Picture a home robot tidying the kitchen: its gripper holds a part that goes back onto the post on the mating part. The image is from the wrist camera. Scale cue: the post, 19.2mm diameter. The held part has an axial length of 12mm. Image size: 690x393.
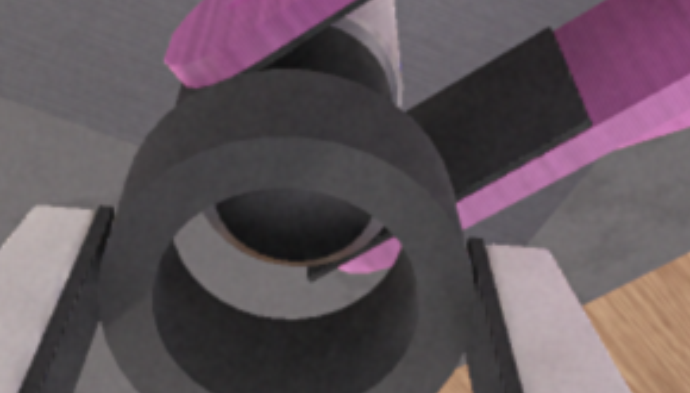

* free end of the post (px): (294, 193)
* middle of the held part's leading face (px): (287, 220)
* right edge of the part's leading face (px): (453, 231)
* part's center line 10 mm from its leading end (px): (285, 286)
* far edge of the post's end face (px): (289, 261)
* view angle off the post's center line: 33°
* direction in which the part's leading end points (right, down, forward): [0.03, -0.35, 0.94]
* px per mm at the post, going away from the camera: 9.3
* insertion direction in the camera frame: [0.06, -0.39, 0.92]
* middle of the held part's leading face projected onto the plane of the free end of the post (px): (289, 197)
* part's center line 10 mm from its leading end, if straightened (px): (281, 290)
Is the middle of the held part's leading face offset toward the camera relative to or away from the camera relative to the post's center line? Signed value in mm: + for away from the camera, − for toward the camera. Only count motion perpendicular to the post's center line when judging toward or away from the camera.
0.6
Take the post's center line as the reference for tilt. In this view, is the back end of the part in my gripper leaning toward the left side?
No
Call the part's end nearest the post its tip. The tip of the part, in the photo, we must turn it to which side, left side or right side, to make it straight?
right
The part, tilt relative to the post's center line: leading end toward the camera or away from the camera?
away
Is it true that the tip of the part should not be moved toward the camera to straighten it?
No
